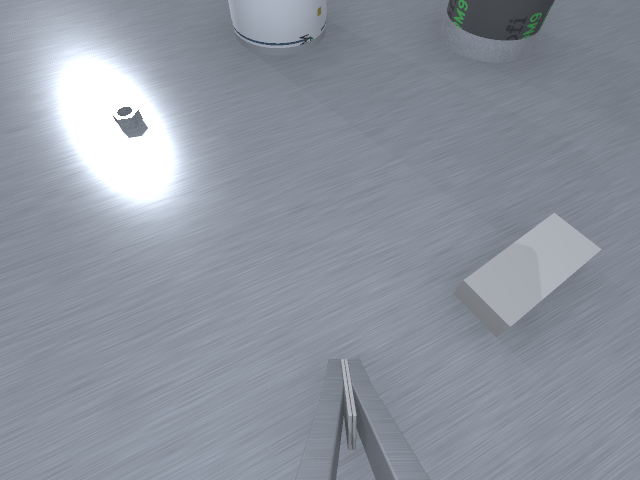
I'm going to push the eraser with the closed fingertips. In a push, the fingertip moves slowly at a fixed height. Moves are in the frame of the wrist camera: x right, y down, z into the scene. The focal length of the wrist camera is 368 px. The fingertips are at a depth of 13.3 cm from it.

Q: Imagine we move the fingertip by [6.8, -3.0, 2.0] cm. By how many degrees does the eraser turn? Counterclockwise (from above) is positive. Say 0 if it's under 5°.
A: 0

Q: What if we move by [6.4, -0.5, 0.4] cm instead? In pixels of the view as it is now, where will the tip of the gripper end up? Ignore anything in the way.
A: [516, 356]

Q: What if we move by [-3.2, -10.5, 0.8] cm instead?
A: [259, 91]

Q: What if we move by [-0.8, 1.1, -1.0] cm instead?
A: [320, 418]

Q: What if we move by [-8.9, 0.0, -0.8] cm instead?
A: [82, 381]
